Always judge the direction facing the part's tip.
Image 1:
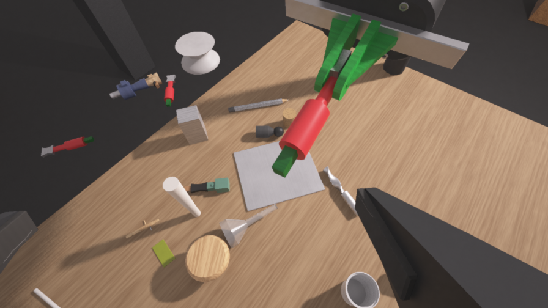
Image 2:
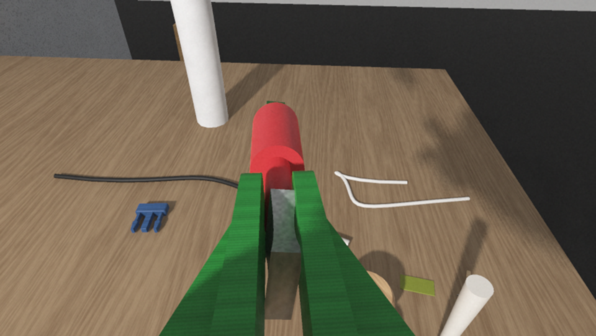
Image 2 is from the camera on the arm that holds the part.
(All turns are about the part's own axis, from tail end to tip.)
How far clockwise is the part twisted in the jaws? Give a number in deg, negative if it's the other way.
-8
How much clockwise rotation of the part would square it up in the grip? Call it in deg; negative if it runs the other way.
8
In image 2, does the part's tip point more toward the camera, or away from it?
Away
